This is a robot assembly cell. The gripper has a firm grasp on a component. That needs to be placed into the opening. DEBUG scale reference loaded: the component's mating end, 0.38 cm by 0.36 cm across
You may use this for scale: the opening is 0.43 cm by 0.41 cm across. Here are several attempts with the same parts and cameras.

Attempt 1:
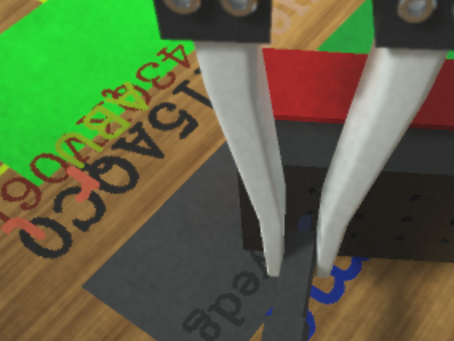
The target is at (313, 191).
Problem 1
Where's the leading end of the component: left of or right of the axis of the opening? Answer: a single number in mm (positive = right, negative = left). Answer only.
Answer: -1.8
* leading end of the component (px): (306, 217)
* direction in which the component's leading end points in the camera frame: [0.16, -0.89, 0.43]
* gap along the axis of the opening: 11.6 mm

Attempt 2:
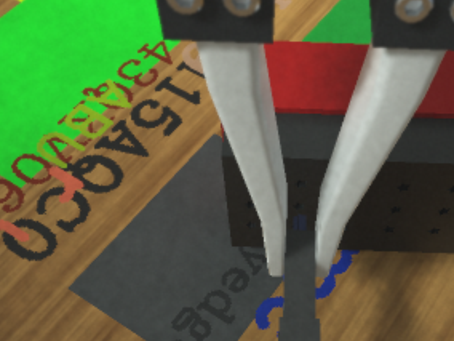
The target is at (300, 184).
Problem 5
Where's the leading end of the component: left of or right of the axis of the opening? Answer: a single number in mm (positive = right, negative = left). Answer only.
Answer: 0.0
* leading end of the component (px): (300, 217)
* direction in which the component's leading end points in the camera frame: [0.02, -0.90, 0.43]
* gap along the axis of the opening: 11.8 mm

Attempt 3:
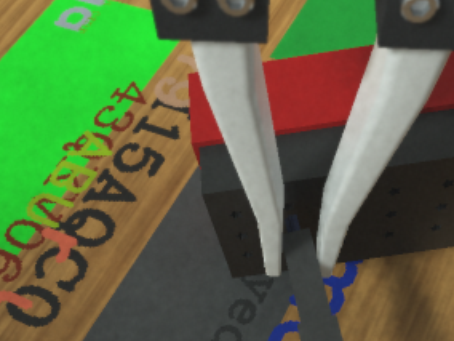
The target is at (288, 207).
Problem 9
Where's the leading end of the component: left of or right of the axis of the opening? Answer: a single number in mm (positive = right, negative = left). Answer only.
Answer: 0.4
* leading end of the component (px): (291, 217)
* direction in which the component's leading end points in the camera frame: [-0.20, -0.90, 0.39]
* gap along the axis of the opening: 2.9 mm

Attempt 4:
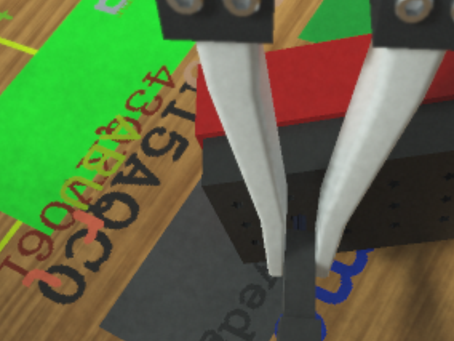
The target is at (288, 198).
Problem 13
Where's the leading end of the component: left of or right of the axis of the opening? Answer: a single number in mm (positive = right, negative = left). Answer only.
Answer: 3.1
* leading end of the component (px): (300, 217)
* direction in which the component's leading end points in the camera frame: [0.02, -0.90, 0.43]
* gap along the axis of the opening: 6.4 mm

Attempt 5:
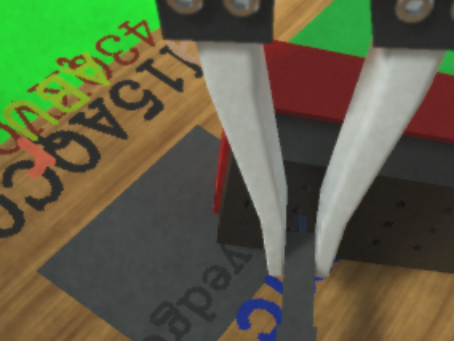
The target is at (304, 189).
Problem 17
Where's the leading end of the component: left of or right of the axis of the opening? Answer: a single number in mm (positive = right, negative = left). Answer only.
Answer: -0.9
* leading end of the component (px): (301, 217)
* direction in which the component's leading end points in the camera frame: [0.05, -0.94, 0.33]
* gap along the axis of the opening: 11.2 mm

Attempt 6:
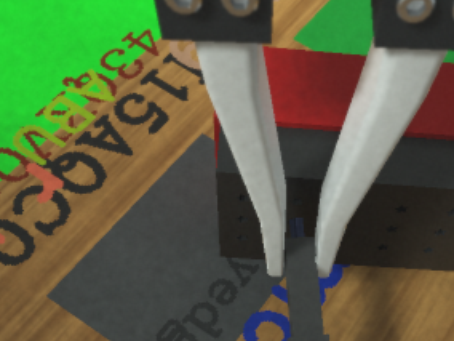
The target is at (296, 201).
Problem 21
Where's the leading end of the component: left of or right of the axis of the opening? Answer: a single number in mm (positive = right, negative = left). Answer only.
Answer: 0.0
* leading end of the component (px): (296, 219)
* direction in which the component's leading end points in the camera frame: [-0.09, -0.99, 0.15]
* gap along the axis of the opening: 5.8 mm

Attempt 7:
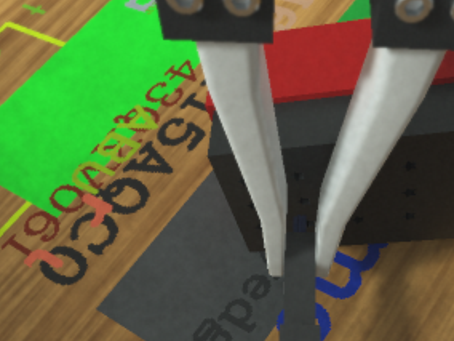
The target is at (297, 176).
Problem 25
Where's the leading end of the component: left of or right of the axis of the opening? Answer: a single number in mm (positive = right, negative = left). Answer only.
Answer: 1.1
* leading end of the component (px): (300, 217)
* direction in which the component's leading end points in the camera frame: [0.02, -0.94, 0.35]
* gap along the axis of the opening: 7.5 mm
